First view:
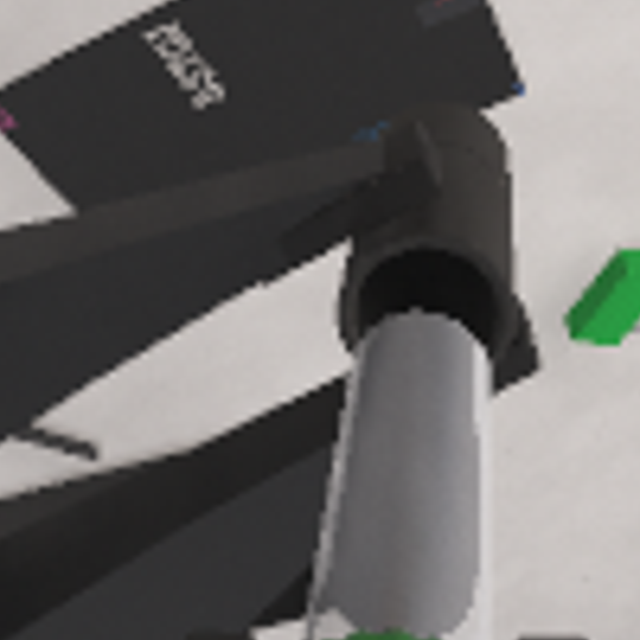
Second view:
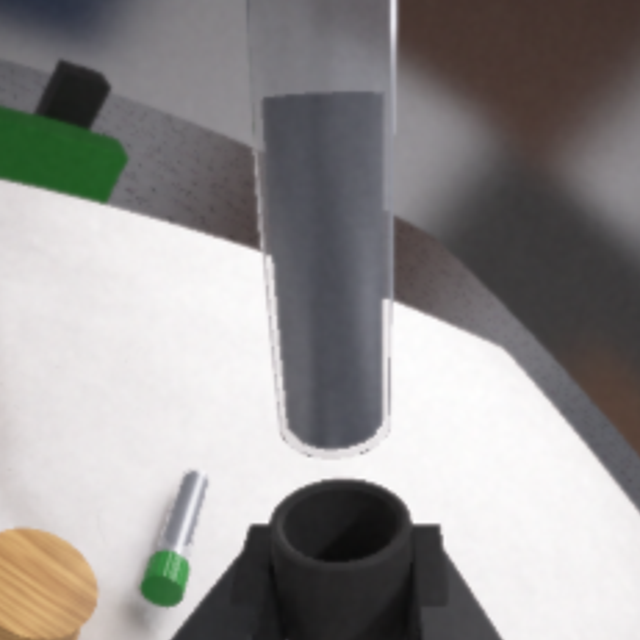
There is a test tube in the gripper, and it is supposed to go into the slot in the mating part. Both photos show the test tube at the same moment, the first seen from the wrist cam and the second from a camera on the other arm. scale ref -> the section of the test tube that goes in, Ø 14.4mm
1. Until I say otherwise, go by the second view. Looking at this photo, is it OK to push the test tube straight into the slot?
Yes. It's lined up and straight, so push it straight in.
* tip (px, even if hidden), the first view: (420, 370)
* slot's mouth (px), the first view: (425, 316)
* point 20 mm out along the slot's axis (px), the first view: (418, 393)
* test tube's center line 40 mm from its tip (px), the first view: (401, 576)
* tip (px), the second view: (335, 431)
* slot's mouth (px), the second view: (339, 518)
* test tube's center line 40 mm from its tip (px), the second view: (322, 106)
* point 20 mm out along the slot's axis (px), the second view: (333, 393)
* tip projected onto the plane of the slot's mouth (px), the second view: (339, 518)
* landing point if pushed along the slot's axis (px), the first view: (425, 316)
